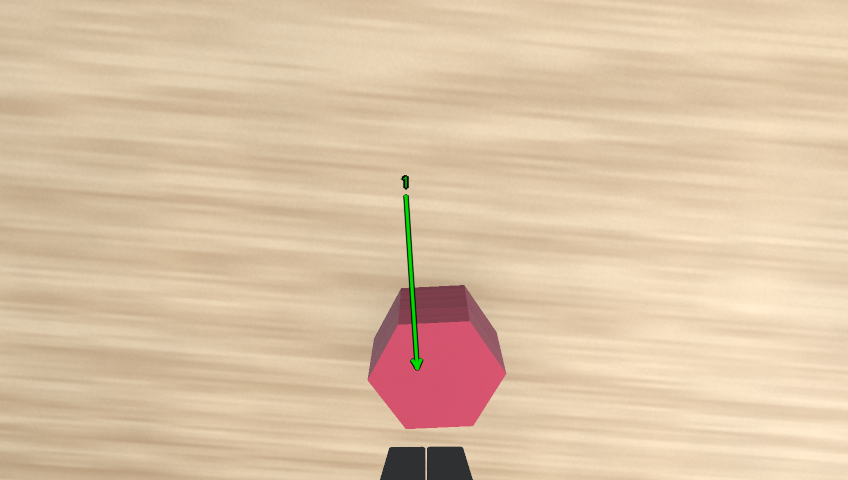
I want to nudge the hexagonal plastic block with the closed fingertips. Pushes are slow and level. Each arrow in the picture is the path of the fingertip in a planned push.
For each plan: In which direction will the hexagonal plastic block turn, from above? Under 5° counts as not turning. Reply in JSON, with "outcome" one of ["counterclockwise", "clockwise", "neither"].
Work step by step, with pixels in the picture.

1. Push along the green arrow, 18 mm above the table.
Center of mass: (435, 354)
Path: (405, 196) to (417, 368)
Looking along the push, its line passes 6 mm right of the center of mass.
Pushing on the right turns it counterclockwise.
Answer: {"outcome": "counterclockwise"}
